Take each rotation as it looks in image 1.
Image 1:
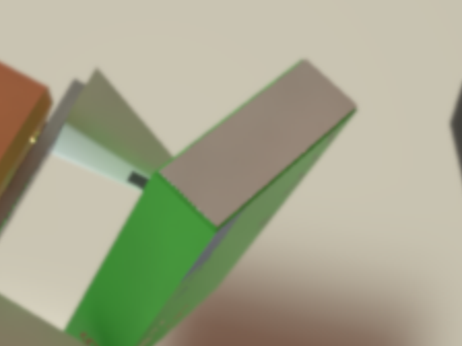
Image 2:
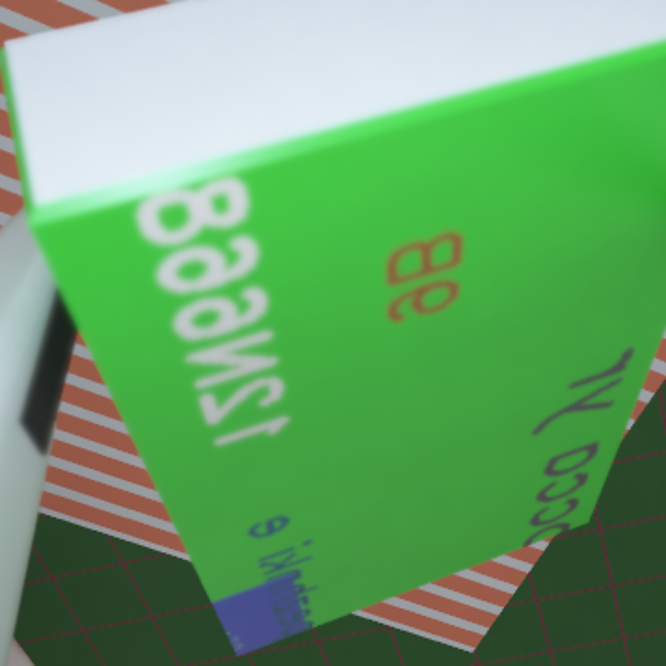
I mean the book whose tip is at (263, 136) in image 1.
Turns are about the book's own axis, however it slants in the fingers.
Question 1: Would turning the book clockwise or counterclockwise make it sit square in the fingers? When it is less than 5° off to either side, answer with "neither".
counterclockwise

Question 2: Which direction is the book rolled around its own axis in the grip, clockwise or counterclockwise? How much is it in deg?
21° clockwise
